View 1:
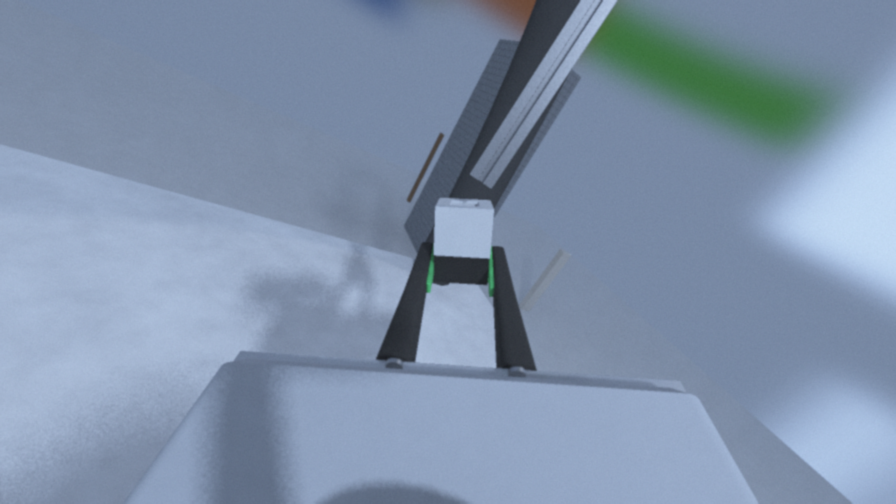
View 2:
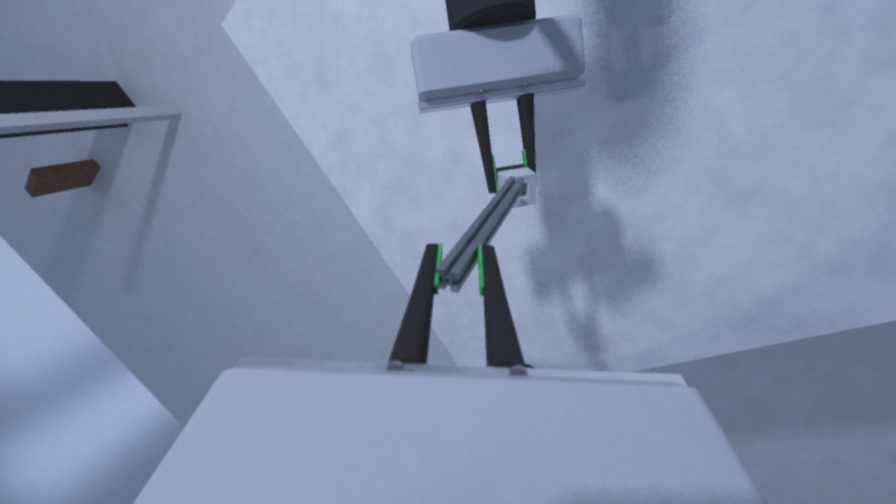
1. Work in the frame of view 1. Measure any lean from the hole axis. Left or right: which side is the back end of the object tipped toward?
Right

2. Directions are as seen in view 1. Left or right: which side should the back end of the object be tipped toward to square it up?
Left

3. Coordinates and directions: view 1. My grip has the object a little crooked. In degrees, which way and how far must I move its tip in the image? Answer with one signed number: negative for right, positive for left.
-30°

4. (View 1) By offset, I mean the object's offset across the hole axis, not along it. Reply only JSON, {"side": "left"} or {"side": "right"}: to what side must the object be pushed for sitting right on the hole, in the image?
{"side": "left"}

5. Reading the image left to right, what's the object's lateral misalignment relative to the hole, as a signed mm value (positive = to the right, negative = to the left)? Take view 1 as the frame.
+6 mm

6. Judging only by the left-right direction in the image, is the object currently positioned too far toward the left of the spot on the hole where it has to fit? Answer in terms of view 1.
No

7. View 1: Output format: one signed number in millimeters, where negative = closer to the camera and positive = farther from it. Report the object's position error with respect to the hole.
-10
